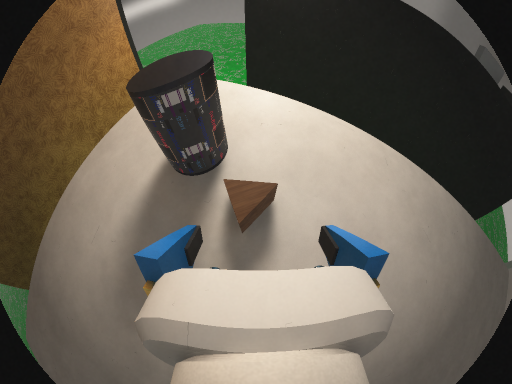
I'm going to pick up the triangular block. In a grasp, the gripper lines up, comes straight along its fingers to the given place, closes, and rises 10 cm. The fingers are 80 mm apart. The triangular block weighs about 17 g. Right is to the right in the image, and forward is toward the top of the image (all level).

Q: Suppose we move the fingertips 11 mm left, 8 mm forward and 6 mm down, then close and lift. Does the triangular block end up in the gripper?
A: No.
